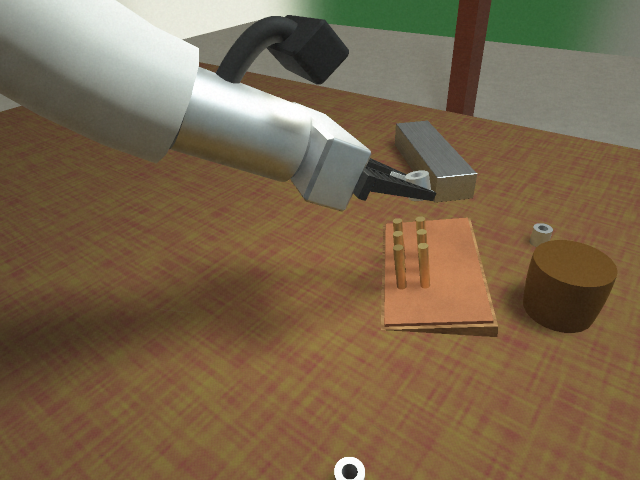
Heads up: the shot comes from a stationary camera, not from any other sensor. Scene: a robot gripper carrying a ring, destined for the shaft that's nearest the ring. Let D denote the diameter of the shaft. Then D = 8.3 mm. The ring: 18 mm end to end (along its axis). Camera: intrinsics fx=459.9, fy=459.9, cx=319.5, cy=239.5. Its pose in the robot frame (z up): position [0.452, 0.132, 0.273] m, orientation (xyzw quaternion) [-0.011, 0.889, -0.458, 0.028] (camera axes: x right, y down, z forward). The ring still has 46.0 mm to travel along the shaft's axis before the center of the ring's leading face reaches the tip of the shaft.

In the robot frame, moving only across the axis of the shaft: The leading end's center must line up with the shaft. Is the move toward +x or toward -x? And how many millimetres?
0.0 mm
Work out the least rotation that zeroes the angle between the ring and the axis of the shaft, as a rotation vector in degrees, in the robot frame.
[-8, -4, 1]
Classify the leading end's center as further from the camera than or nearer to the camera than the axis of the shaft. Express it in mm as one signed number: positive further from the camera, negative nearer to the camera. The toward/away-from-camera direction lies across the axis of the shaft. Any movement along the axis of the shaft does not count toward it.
0.0
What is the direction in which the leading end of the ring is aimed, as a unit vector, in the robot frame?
[-0.20, 0.15, -0.97]
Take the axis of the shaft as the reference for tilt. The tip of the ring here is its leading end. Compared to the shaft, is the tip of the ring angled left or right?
Right.
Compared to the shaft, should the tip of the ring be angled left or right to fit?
Left.
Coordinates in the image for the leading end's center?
(420, 196)
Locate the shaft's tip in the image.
(423, 245)
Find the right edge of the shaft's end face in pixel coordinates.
(428, 245)
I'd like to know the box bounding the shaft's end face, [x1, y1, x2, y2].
[417, 242, 428, 248]
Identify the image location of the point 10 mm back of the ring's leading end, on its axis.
(418, 184)
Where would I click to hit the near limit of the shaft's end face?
(423, 248)
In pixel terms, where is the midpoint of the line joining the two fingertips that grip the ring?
(425, 190)
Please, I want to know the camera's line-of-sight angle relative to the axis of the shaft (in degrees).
54
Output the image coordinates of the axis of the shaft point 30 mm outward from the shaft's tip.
(421, 214)
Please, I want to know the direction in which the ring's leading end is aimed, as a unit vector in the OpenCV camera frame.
[0.23, 0.88, 0.43]
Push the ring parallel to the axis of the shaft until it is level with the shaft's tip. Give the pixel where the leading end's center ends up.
(422, 245)
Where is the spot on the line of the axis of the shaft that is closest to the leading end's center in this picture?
(420, 196)
